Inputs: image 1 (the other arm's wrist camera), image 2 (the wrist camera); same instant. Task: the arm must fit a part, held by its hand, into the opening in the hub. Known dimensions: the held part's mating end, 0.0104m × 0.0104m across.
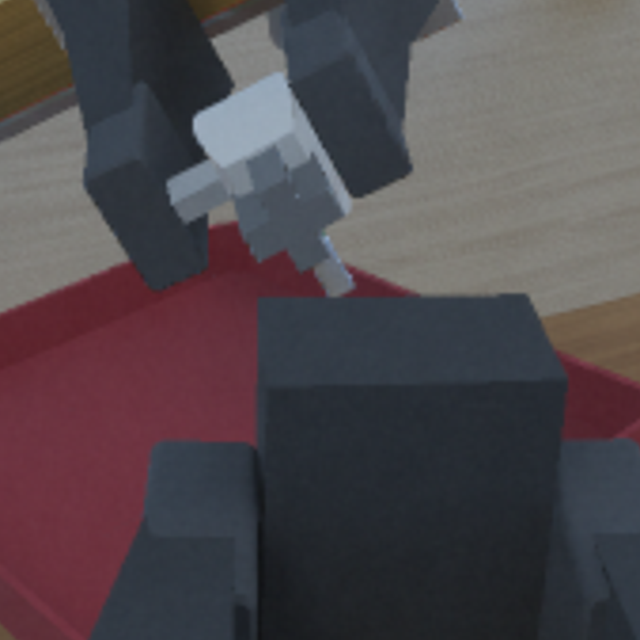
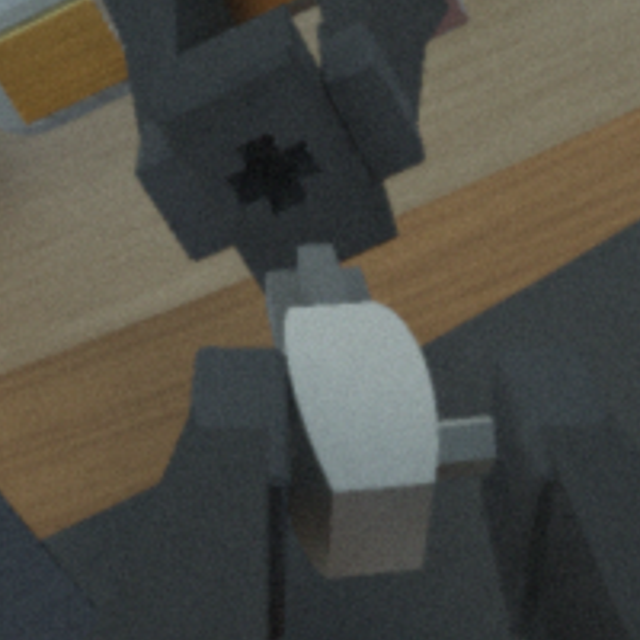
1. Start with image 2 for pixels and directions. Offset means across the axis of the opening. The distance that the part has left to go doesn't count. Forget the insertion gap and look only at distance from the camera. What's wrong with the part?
Too close to the camera.
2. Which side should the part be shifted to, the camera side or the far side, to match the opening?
The far side, 7.2 mm.
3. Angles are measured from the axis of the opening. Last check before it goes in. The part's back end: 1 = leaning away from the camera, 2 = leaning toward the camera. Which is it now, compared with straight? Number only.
1
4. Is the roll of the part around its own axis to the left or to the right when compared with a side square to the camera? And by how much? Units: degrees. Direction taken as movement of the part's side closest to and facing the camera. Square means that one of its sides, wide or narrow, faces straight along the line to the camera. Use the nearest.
14° right
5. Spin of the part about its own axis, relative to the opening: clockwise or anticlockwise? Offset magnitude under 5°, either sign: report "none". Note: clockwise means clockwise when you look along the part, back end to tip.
clockwise
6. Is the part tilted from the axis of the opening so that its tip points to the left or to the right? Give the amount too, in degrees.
4° left
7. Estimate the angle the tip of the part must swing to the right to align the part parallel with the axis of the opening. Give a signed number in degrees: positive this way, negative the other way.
4
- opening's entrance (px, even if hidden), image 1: (384, 458)
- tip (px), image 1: (293, 226)
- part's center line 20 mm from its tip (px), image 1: (275, 172)
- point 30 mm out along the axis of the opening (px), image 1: (349, 305)
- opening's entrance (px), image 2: (273, 175)
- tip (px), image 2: (312, 281)
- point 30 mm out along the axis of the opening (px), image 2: (287, 300)
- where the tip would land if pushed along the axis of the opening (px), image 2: (289, 126)
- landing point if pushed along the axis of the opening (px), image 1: (322, 400)
